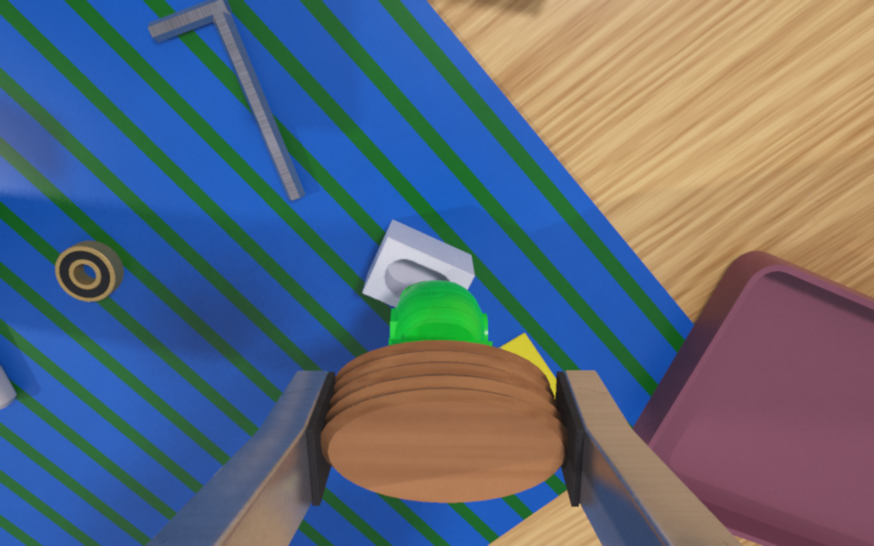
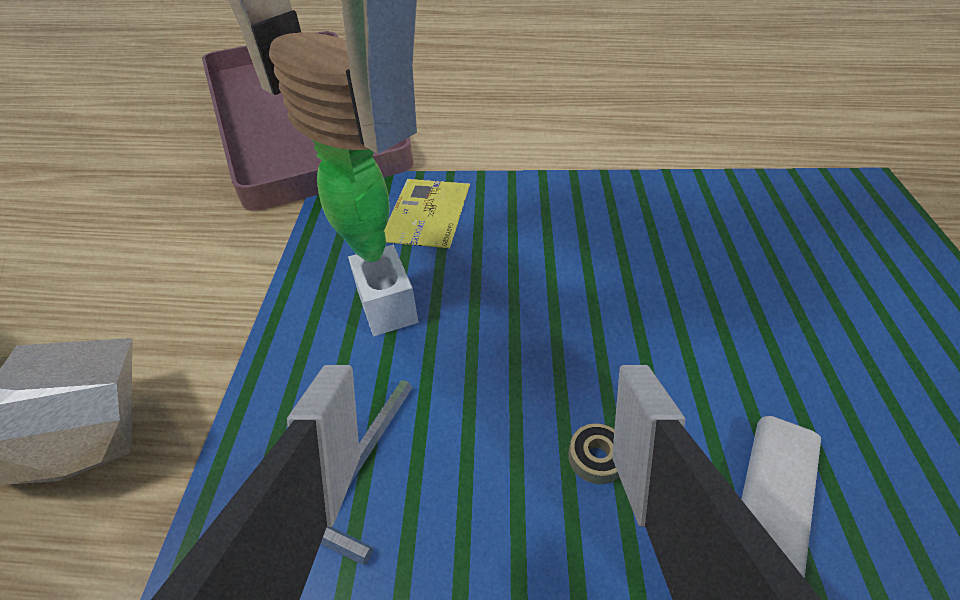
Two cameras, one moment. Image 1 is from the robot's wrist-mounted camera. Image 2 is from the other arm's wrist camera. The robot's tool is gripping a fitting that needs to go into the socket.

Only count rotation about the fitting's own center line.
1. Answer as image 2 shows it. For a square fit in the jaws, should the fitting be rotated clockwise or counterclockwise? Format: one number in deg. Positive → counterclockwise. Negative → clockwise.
3

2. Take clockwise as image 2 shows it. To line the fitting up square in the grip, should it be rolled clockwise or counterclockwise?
Counterclockwise
